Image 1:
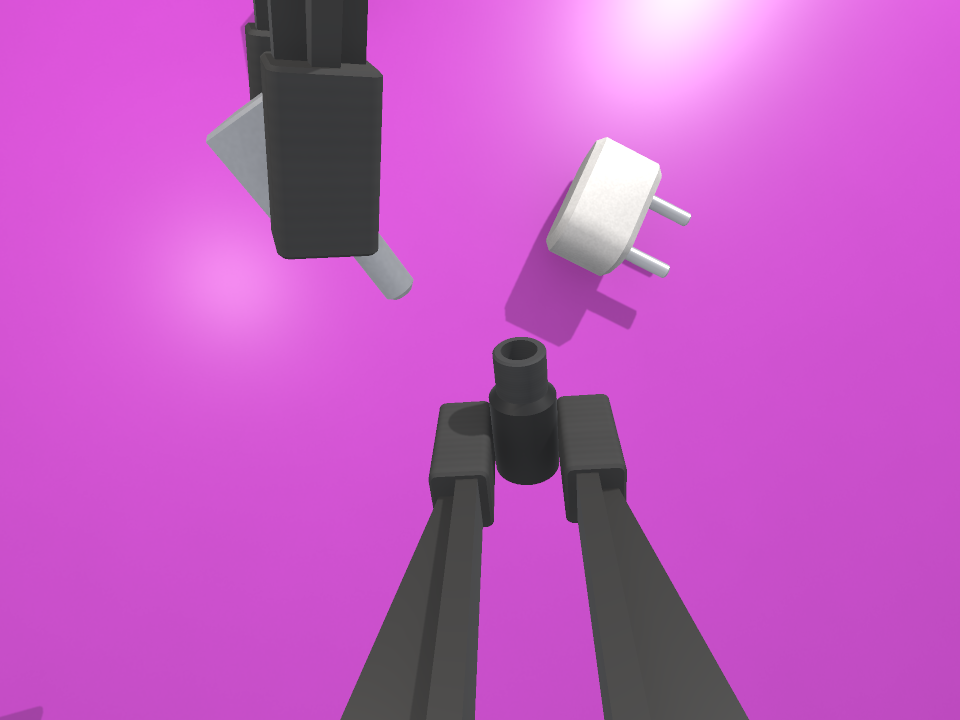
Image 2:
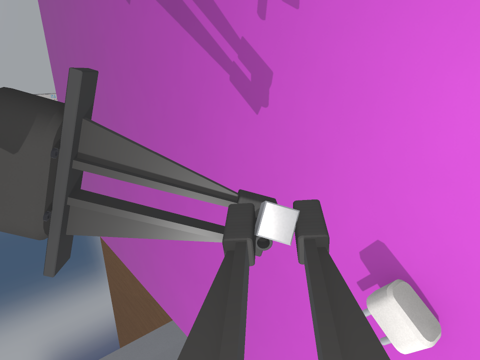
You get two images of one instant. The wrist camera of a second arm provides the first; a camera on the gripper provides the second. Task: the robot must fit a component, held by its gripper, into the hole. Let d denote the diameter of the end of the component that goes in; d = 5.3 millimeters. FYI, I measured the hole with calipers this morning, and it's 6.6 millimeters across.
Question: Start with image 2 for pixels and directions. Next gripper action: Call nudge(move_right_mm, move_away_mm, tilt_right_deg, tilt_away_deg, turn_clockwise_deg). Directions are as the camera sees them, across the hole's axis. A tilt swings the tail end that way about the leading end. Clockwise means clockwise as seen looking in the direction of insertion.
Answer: nudge(-1.7, 18.4, -7, 25, 0)
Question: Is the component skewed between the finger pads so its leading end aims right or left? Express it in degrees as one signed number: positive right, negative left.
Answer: -10
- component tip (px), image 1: (402, 292)
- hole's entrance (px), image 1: (519, 349)
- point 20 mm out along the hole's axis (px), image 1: (511, 245)
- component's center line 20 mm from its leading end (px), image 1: (322, 188)
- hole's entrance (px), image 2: (263, 242)
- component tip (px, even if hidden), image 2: (265, 223)
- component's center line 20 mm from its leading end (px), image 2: (272, 223)
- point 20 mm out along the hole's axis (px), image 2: (265, 264)
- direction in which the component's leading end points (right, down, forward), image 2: [-0.06, 0.14, 0.99]
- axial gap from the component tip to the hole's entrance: 16 mm
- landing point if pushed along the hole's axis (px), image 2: (263, 209)
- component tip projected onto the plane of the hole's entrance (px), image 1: (417, 373)
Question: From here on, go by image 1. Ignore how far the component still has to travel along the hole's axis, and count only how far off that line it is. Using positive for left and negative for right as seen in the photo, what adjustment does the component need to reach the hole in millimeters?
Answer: -18 mm
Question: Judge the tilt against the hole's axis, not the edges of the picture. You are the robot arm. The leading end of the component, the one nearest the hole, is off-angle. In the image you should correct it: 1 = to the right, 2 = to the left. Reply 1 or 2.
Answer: 2
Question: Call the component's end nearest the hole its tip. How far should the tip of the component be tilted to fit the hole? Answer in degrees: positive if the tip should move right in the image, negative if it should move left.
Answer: -26°
